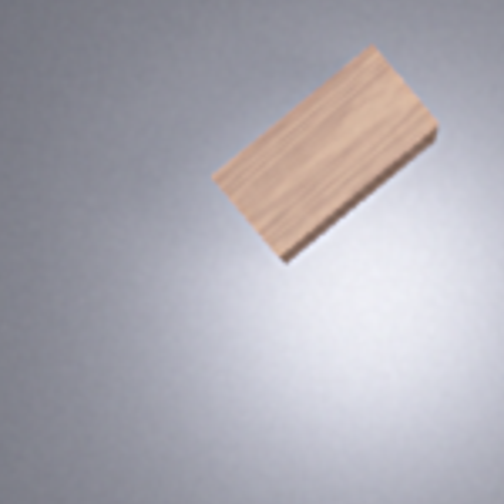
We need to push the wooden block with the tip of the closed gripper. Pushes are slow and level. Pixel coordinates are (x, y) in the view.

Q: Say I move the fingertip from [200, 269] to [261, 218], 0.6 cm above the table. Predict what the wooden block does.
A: It slides along with almost no turn.
